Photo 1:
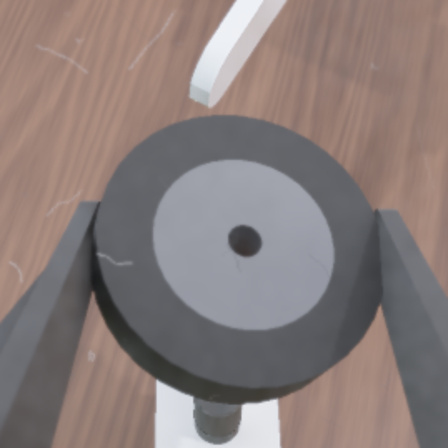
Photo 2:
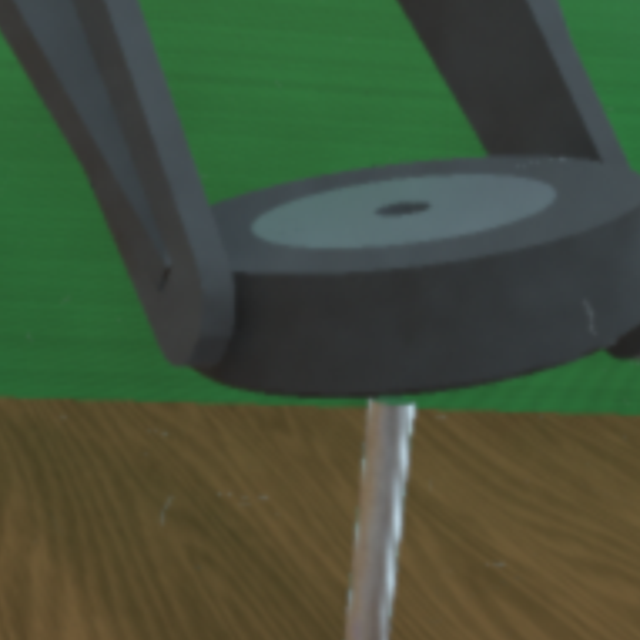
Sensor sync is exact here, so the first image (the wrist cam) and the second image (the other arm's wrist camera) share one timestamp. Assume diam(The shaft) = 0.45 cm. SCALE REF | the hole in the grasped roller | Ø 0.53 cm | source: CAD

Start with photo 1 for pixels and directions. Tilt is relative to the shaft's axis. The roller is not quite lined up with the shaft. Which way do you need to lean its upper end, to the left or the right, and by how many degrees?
To the left, 13°
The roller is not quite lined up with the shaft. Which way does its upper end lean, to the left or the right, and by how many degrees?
To the right, 13°
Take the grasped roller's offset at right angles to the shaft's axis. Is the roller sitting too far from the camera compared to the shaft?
Yes
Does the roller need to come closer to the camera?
Yes.
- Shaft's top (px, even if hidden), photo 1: (222,305)
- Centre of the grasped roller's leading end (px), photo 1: (226,268)
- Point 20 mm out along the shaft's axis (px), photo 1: (225,255)
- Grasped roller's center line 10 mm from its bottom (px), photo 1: (243,243)
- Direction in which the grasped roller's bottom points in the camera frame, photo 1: [-0.18, 0.42, 0.89]
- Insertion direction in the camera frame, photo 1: [0.04, 0.44, 0.90]
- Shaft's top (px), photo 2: (391,400)
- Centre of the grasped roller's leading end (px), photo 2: (413,325)
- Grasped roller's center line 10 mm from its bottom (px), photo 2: (403,220)
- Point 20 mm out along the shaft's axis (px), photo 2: (414,191)
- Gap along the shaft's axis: 8.0 mm
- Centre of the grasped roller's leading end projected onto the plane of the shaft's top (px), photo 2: (404,408)
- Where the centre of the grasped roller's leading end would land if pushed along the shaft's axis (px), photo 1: (225,287)
